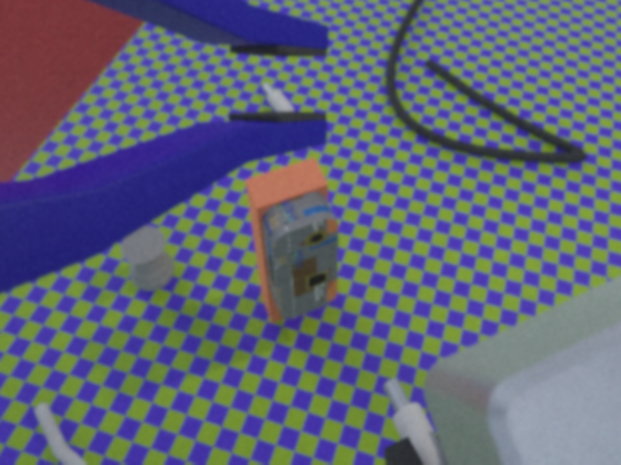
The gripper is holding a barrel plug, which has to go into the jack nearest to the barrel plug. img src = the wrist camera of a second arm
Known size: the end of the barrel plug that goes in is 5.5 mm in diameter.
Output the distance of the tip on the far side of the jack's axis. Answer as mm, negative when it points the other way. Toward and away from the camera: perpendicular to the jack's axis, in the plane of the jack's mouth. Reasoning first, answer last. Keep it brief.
Tip at (389, 382), jack at (316, 238)
Gap along the axis ≈ 61.3 mm
Pushed straight in, it lands at (319, 231)
Its miss has a component of 5.1 px to the near side
Scale that way ≈ 1.35 px/mm
Offset = 5.1 / 1.35 = 3.8 mm
Answer: -3.8

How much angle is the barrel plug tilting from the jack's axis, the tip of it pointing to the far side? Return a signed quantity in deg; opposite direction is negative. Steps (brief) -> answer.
If it were straight, the barrel plug would be seen about 72° from end-on
It's seen about 65° from end-on
Its back end leans 72 - 65 = 7° to the near side, so its tip points to the far side
Answer: +7
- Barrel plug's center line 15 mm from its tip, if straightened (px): (411, 427)
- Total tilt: 7°
